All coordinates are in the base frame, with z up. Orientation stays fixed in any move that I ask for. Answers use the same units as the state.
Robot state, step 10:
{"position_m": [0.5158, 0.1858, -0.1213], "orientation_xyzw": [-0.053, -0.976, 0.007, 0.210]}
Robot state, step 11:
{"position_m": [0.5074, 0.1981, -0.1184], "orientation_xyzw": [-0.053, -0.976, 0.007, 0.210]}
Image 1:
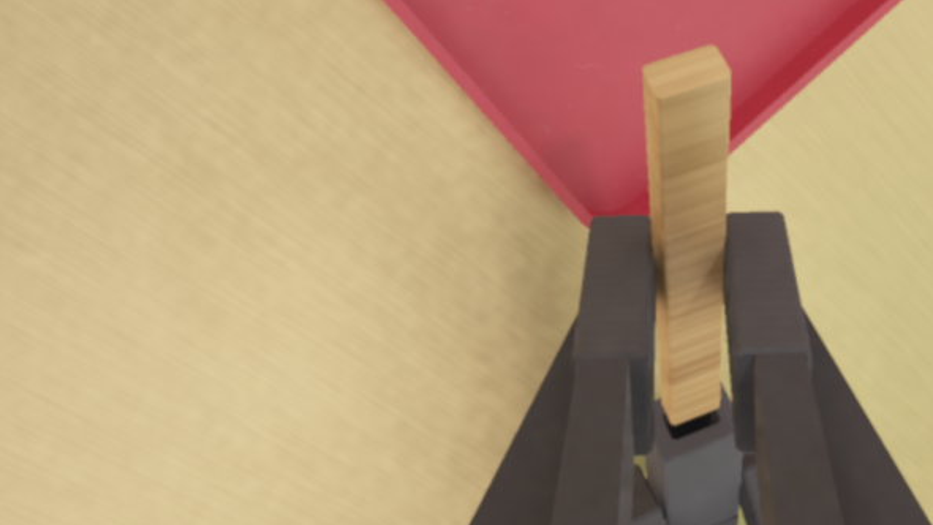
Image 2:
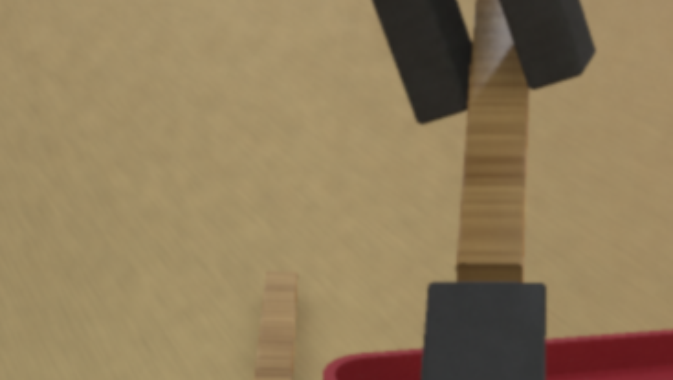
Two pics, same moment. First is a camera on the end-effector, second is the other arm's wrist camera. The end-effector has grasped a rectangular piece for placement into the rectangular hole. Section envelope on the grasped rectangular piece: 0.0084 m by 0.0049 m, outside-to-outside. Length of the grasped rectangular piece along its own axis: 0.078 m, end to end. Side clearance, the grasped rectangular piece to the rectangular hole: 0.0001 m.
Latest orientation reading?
[-0.053, -0.976, 0.007, 0.210]
